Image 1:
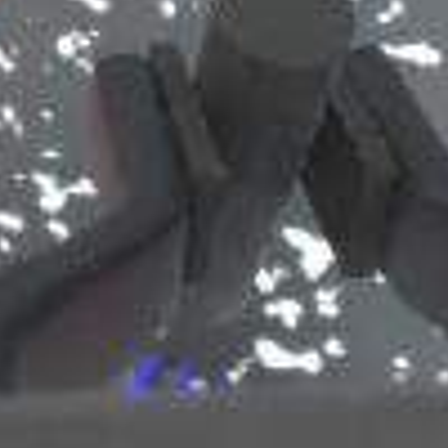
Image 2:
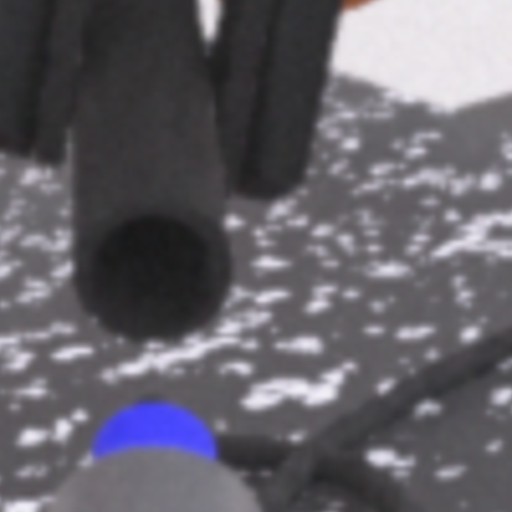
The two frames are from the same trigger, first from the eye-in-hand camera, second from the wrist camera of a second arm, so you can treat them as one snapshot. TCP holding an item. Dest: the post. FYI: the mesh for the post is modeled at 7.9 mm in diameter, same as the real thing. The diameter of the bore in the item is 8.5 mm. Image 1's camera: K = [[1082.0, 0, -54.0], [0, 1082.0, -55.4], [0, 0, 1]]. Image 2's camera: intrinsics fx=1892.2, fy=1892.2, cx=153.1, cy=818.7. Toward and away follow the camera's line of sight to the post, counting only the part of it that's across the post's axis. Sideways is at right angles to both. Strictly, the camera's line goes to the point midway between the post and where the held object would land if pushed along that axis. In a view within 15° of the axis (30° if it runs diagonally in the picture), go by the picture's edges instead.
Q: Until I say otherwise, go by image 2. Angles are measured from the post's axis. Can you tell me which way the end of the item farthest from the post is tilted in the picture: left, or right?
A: Left
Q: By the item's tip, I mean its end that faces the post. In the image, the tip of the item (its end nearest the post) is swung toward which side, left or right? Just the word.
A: right
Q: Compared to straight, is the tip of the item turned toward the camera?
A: No
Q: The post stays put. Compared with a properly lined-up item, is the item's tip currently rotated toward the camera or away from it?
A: The tip is rotated 3.3° away from the camera.
